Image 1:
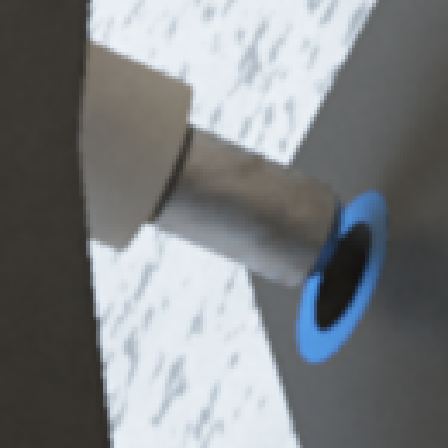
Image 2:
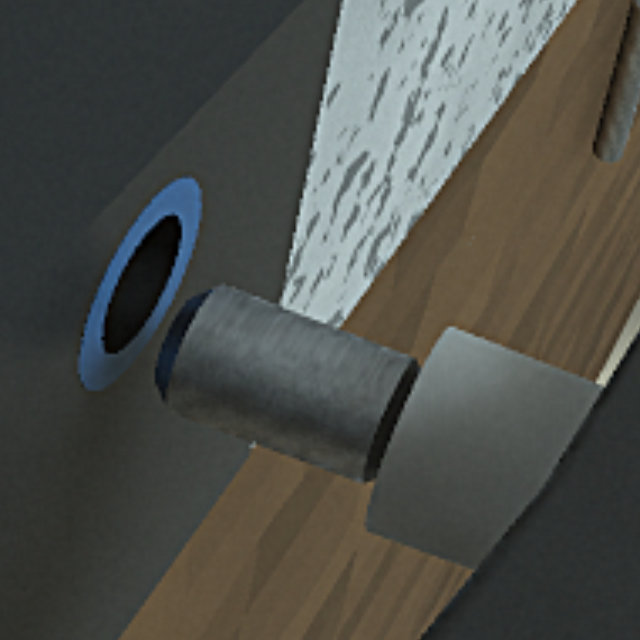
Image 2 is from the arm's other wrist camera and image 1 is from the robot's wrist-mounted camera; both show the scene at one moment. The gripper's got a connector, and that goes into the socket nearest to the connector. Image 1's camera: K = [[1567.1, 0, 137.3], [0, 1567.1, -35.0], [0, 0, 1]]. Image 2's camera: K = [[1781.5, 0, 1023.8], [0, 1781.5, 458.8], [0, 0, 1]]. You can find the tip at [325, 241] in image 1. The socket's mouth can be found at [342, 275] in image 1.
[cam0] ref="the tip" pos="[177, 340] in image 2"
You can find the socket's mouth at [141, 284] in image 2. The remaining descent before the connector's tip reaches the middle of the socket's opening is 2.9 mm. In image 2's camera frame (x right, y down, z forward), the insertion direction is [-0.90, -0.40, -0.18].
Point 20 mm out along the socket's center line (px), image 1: [103, 172]
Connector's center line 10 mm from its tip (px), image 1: [203, 188]
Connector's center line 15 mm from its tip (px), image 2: [426, 434]
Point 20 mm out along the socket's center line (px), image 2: [469, 423]
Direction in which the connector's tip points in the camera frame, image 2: [-0.91, -0.36, -0.20]
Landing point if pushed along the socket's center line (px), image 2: [129, 320]
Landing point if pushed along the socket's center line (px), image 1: [358, 256]

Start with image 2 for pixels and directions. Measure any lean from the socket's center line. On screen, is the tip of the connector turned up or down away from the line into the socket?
down

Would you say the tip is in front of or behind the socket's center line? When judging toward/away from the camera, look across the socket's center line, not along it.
Behind

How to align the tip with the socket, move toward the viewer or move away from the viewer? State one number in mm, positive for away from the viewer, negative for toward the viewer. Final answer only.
-1
